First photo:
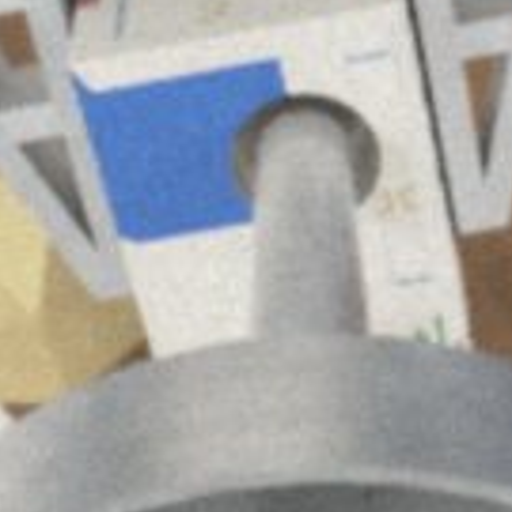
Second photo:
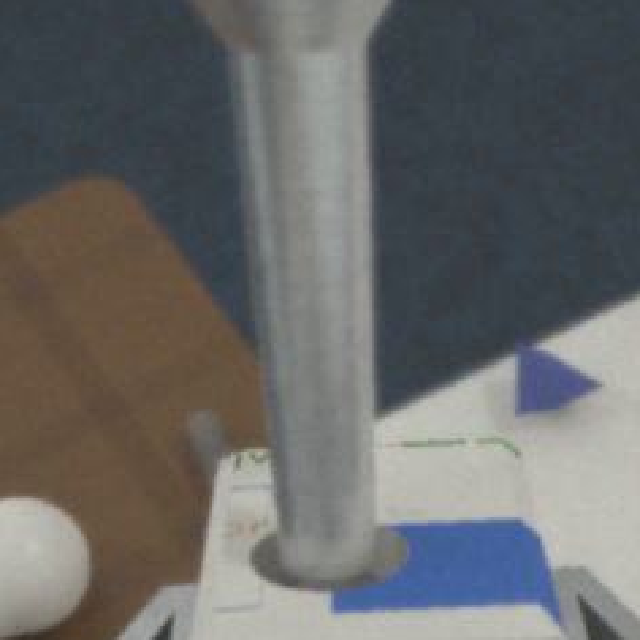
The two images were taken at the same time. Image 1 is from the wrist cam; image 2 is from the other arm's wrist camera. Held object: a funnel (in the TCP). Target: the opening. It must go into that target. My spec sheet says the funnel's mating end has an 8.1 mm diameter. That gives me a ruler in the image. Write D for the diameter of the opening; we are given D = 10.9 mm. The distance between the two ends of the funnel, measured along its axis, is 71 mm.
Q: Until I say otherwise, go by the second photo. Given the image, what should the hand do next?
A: It's lined up and straight, so slide it straight in.
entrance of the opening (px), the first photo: (305, 161)
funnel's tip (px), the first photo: (303, 151)
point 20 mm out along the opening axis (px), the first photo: (310, 307)
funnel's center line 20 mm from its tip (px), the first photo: (308, 296)
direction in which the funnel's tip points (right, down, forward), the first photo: [-0.05, -0.60, 0.80]
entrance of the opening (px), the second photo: (329, 553)
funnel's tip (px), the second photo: (328, 557)
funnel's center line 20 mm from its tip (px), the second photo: (310, 266)
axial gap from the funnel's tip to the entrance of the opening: 0.1 mm
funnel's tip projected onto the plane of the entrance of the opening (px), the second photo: (328, 559)
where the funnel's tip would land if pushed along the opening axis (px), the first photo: (303, 150)
